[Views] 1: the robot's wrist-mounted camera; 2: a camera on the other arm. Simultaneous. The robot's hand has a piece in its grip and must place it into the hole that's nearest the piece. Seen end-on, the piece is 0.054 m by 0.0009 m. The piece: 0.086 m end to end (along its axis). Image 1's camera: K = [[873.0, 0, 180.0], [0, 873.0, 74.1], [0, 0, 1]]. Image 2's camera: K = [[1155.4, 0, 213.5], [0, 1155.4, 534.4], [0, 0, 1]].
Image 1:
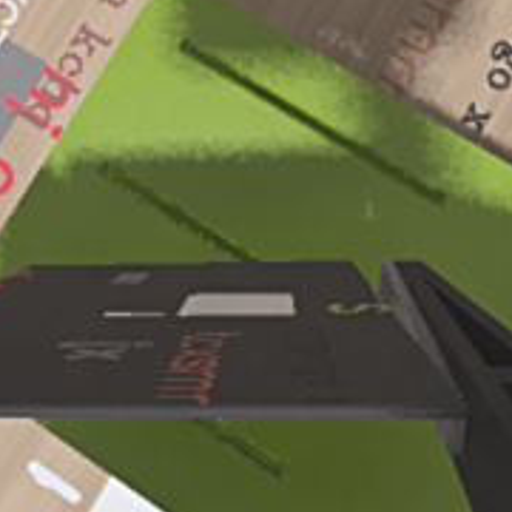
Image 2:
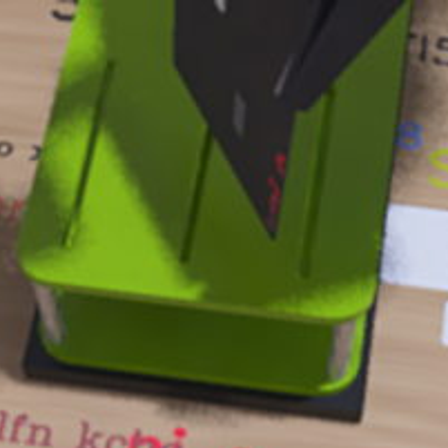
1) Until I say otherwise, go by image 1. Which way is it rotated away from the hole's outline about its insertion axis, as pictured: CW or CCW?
CCW
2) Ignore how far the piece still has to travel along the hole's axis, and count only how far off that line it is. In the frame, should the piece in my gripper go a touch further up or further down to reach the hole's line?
up
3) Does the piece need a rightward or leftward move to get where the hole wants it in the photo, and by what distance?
Rightward, 6.6 mm
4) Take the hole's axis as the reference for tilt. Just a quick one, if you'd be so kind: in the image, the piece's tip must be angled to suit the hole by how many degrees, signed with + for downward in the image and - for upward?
+4°
